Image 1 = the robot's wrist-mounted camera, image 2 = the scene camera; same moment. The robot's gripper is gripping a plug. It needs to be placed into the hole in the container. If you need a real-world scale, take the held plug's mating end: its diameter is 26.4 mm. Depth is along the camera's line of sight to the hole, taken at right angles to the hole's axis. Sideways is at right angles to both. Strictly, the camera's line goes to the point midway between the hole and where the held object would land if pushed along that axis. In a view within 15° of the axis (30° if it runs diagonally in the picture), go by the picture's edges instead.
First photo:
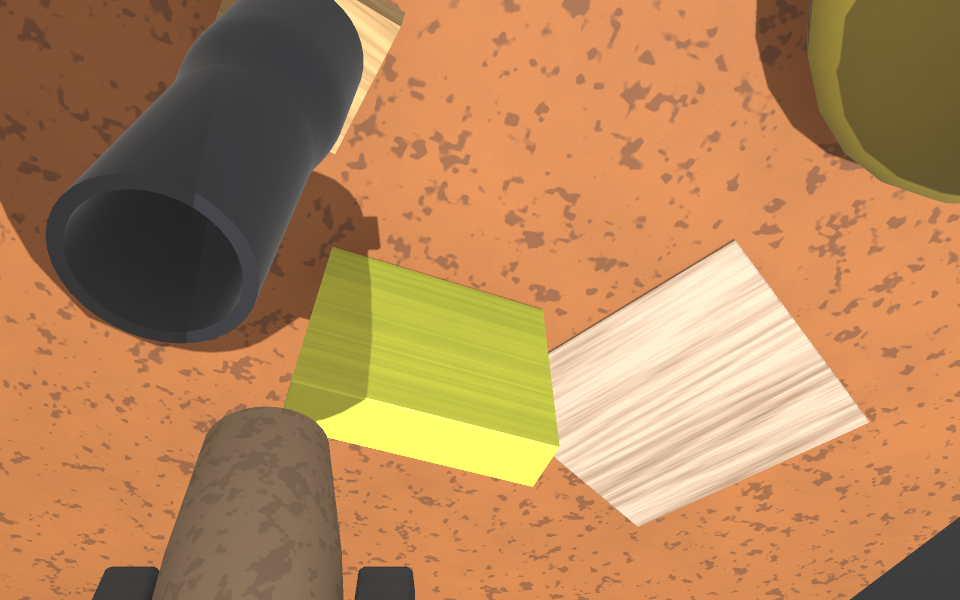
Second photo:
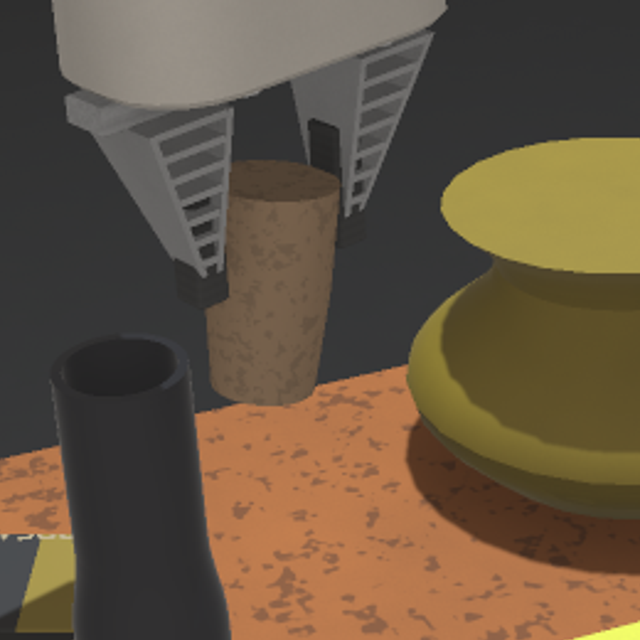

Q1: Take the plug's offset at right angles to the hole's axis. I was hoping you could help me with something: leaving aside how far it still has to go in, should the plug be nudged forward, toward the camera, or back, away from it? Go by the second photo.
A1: back
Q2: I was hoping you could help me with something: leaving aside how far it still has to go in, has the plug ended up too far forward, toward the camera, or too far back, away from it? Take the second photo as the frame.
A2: forward
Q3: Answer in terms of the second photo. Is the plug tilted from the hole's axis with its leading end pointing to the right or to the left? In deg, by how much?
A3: Left, 8°
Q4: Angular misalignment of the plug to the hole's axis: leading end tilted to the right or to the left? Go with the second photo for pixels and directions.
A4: Left
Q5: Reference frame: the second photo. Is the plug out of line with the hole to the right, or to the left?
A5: right
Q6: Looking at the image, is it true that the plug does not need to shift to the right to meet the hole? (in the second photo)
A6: Yes
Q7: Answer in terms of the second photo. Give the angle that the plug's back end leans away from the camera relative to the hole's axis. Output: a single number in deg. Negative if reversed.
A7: 5
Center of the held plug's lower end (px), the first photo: [267, 449]
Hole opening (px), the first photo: [155, 266]
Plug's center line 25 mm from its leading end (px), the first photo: [253, 575]
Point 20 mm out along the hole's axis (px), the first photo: [98, 352]
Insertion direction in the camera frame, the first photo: [0.00, -0.61, 0.79]
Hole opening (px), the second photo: [119, 366]
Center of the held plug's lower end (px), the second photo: [262, 384]
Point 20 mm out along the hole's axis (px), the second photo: [109, 287]
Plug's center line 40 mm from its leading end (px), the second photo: [270, 204]
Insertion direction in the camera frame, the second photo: [0.13, 0.94, 0.32]
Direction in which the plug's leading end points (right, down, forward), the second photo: [-0.01, 0.97, 0.24]
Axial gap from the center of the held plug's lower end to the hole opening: 5.2 mm
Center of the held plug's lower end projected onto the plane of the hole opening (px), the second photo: [264, 405]
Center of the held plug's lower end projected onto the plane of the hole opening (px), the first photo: [274, 427]
